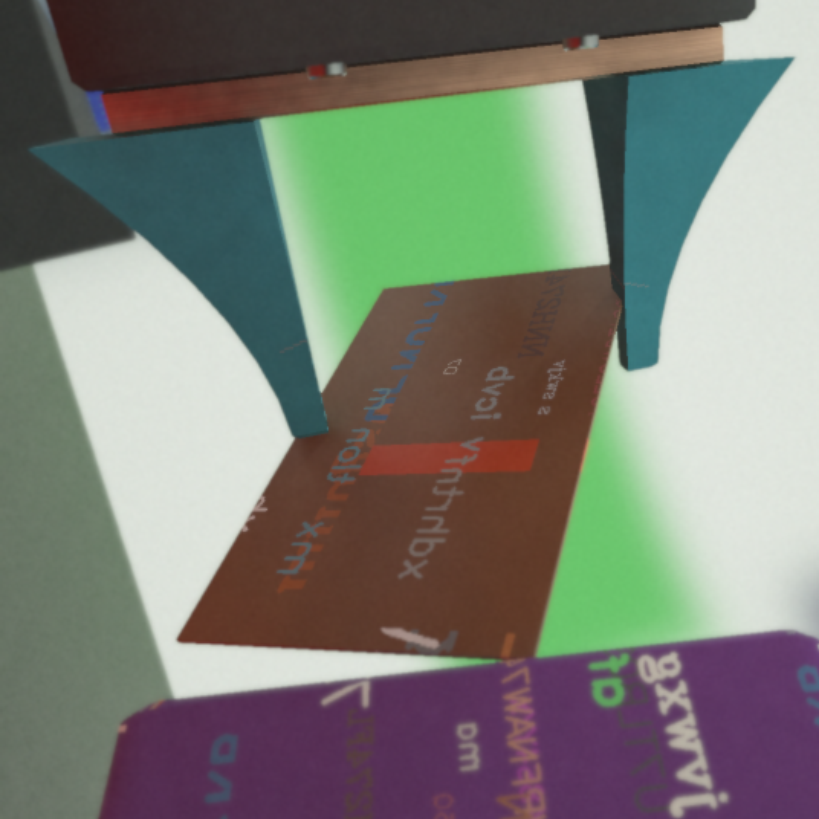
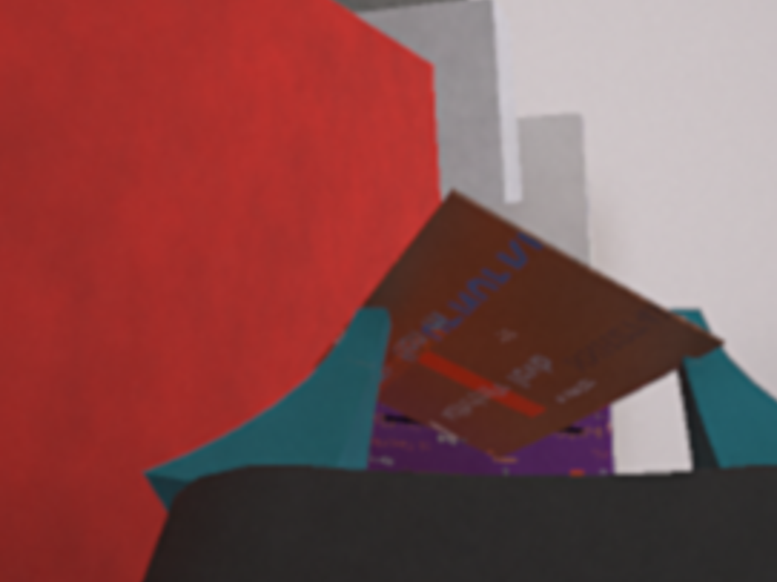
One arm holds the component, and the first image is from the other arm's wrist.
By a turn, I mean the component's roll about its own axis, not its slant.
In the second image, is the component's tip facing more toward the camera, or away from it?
away
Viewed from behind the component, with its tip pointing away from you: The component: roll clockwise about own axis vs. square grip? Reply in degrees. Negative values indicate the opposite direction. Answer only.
+16
